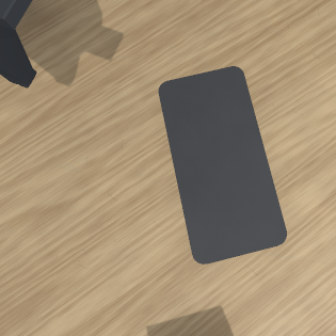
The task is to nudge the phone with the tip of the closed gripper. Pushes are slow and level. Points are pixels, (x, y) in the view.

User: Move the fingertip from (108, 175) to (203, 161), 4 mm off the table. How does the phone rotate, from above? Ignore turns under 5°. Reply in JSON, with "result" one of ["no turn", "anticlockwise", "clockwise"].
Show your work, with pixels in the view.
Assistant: In the view, it goes mostly right.
The center of mass is at (220, 160).
The push's line passes through the center of mass.
Pushing right, through the center of mass, slides it with almost no turn.
Answer: {"result": "no turn"}
